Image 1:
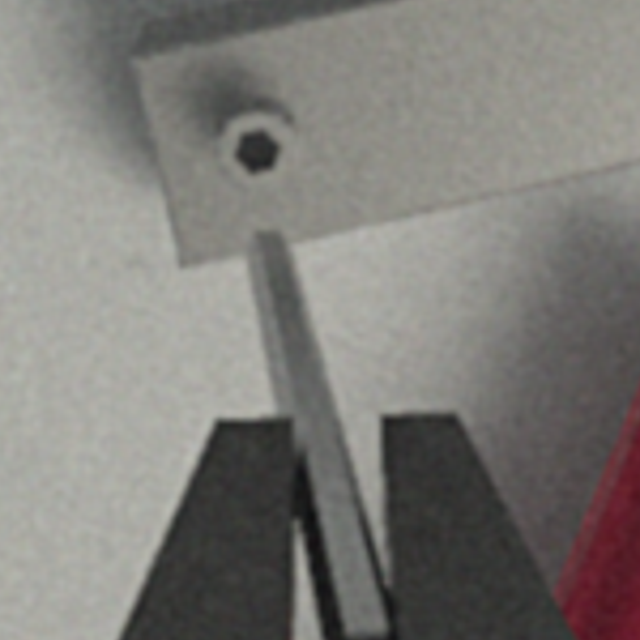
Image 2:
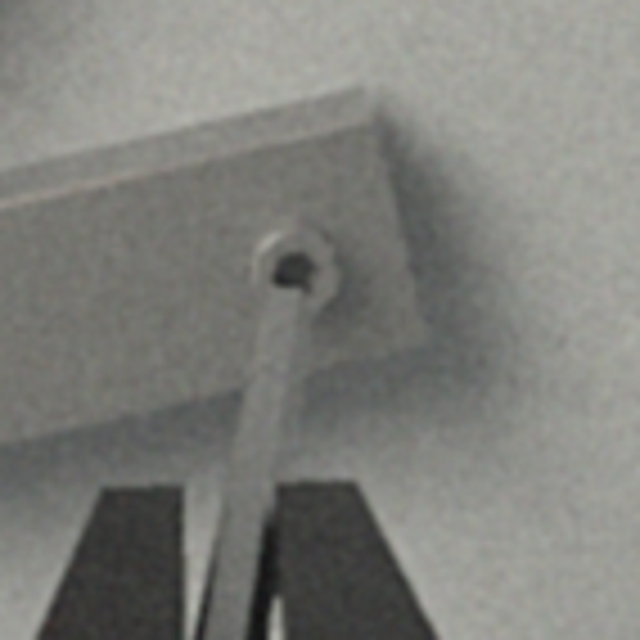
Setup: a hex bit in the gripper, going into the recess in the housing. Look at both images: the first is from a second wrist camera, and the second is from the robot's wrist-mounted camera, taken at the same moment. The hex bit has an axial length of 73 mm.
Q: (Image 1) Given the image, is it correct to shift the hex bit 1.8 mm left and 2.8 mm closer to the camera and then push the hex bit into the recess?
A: Not yet. Swing the hex bit's back end 5° left, pivoting on its tip. Twist it 11° counterclockwise, as seen from its back end. Then make that move, and guide it straight in.
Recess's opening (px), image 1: x=257, y=151
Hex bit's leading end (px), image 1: x=268, y=250
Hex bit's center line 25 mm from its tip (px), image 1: x=292, y=349
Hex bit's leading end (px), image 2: x=288, y=310
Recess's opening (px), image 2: x=296, y=275
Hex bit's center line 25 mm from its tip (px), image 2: x=270, y=413
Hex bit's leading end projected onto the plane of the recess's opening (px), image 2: x=280, y=245
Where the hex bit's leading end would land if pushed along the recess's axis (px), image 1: x=272, y=178

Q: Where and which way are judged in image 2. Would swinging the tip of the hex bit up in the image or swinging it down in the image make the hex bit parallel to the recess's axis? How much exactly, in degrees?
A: 1° down

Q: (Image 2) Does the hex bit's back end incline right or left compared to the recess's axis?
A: Left
